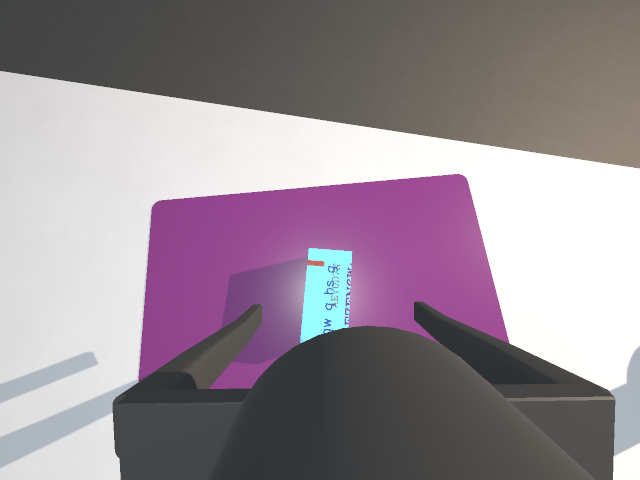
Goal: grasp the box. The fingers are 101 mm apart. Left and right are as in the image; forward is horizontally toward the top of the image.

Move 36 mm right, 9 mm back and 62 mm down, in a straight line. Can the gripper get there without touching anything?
No.
